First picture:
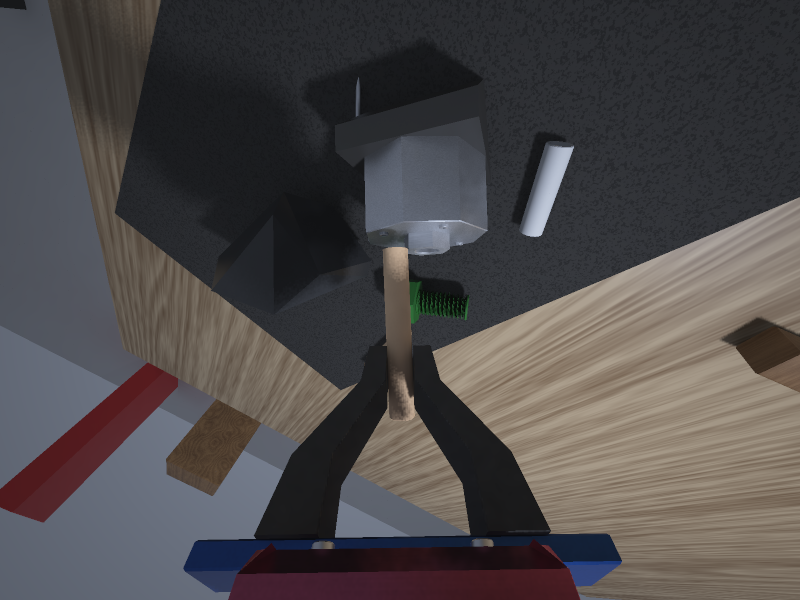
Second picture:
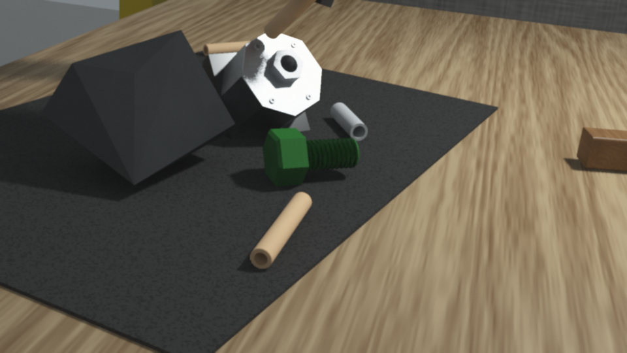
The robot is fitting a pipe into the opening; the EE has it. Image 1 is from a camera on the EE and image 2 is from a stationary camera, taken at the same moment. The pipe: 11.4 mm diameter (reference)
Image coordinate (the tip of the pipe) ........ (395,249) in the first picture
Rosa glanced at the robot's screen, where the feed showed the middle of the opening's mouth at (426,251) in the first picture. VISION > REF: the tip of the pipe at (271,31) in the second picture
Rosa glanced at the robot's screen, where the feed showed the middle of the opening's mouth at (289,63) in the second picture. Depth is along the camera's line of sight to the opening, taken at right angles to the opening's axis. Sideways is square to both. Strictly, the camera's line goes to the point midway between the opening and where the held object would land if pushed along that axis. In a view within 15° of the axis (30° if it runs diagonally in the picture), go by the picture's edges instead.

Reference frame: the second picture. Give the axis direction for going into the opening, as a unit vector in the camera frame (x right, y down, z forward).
[-0.48, 0.29, 0.83]
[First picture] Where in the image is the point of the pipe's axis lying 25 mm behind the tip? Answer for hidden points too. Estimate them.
(397,304)
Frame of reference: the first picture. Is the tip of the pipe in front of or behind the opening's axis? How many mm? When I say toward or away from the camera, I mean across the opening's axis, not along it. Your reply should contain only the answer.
19.5 mm in front
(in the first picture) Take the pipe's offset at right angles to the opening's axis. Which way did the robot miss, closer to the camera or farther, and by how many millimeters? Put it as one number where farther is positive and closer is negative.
-19.5 mm
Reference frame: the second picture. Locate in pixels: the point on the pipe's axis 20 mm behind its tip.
(284,18)
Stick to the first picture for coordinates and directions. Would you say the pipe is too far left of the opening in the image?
Yes
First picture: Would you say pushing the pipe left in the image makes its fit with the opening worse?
Yes
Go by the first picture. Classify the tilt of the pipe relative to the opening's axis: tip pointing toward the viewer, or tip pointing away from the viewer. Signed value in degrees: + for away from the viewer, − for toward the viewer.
-0.1
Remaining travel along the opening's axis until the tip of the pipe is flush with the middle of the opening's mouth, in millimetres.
2.5 mm
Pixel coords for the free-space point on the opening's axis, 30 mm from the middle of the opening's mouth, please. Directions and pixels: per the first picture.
(428,309)
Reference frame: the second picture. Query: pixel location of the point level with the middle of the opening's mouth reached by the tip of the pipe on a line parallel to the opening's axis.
(269,33)
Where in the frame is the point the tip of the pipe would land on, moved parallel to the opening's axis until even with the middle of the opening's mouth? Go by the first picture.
(395,244)
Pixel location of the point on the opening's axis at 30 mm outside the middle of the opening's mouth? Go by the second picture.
(309,44)
